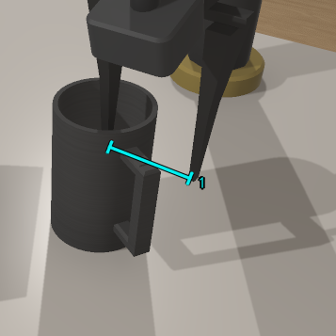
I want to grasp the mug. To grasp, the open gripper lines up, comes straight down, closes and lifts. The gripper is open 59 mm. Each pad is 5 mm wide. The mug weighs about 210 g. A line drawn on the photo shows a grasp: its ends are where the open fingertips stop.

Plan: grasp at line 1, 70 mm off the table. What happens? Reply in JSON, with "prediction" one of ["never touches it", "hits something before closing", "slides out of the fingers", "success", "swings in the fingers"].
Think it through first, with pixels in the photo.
Open fingertips: [109, 147] and [189, 178]
Way in: clear.
The fingers overlap it by 31 mm from their tips.
Width at the pads: 4 mm
Once gripped, the pads press on it head-on.
Weight: about 210 g
Center of mass: [104, 177], 27 mm horizontally from the middle of where it's gripped
The pads can hold that.
Answer: {"prediction": "success"}
